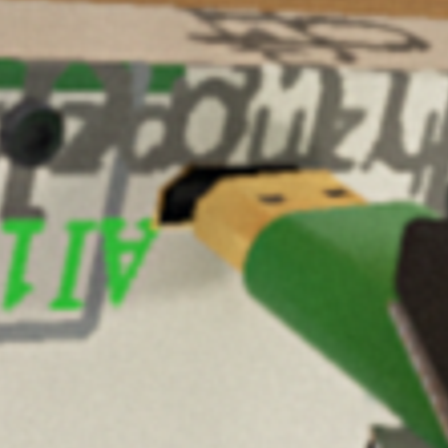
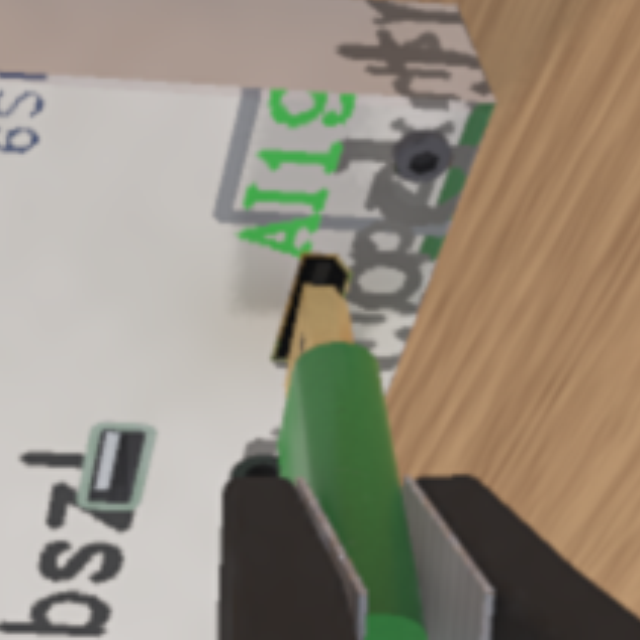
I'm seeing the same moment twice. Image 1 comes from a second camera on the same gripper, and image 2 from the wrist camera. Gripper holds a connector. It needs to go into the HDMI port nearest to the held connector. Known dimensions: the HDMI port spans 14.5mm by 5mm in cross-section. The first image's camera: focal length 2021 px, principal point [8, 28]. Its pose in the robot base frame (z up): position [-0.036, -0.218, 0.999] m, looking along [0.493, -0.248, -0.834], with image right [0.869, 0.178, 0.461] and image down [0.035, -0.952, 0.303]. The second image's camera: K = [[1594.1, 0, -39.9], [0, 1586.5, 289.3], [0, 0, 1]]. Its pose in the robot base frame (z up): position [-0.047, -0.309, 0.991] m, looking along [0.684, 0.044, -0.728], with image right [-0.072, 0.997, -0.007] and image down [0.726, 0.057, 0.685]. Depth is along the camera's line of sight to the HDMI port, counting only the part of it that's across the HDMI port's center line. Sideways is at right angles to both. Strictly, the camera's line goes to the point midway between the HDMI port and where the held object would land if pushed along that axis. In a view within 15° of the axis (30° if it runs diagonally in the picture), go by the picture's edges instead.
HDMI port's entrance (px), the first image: [236, 195]
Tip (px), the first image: [268, 199]
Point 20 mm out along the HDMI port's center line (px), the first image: [390, 298]
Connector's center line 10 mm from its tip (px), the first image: [343, 255]
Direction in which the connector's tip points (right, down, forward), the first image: [-0.46, -0.35, 0.81]
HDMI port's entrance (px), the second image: [312, 309]
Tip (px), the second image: [316, 335]
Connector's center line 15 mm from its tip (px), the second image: [333, 450]
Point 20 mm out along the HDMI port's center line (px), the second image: [346, 462]
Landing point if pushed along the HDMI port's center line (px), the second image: [313, 321]
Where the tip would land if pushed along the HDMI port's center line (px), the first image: [254, 190]
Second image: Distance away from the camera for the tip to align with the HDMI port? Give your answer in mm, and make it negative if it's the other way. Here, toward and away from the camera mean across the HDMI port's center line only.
-1.7
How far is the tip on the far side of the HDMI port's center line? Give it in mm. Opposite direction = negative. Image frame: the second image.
1.7
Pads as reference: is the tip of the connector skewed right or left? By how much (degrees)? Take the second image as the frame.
Right, 4 degrees
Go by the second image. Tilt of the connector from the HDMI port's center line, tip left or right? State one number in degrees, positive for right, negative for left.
3
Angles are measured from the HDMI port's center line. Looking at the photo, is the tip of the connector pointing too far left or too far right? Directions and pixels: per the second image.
It's pointing too far right.
